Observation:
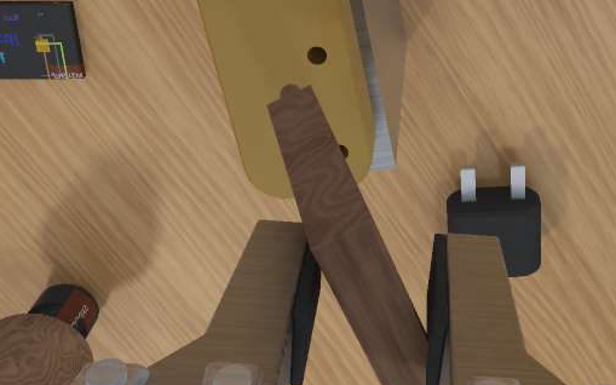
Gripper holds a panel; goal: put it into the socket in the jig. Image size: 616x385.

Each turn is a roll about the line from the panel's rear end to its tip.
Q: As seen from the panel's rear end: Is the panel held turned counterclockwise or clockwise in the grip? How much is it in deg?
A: counterclockwise, 26 degrees
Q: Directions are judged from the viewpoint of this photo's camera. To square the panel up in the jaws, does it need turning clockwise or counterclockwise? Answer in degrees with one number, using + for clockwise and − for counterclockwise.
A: 26
